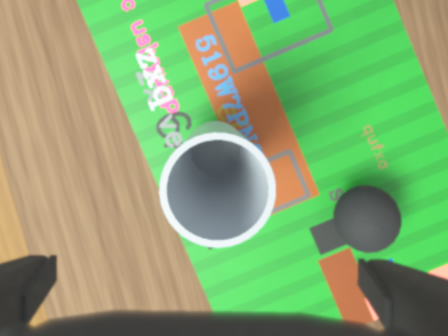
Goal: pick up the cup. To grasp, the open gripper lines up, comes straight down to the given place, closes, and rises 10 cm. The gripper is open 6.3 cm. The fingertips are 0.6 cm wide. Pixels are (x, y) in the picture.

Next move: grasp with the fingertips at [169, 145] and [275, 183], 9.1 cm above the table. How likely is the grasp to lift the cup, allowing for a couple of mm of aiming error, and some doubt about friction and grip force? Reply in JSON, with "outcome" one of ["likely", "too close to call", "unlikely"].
{"outcome": "likely"}
